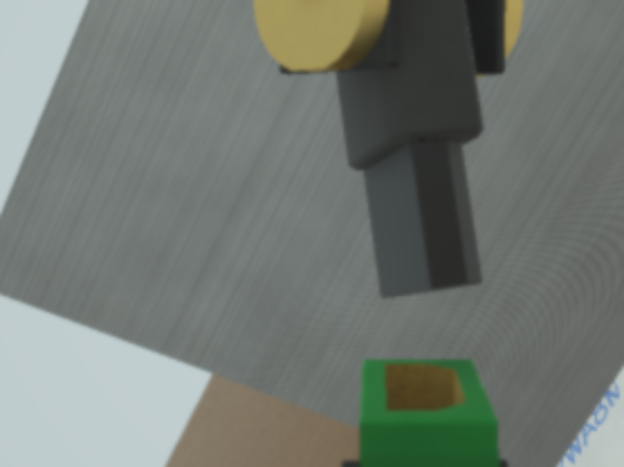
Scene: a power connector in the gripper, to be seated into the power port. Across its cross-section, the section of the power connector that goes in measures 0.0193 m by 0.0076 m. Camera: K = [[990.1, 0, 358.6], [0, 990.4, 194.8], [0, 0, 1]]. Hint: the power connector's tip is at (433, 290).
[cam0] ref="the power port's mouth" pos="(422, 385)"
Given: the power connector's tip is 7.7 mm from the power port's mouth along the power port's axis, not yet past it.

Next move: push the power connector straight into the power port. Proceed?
No. Swing the power connector's back end 8° to the right and 10° toward the viewer, pivoting on its tip. Twist it 18° clockwise, as seen from its back end. Shift the power connector 1 mm to the left and 15 mm toward the viewer. Then slide it straight in.

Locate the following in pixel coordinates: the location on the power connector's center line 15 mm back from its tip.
(415, 170)

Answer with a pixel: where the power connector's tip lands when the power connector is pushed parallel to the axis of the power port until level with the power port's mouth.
(433, 353)
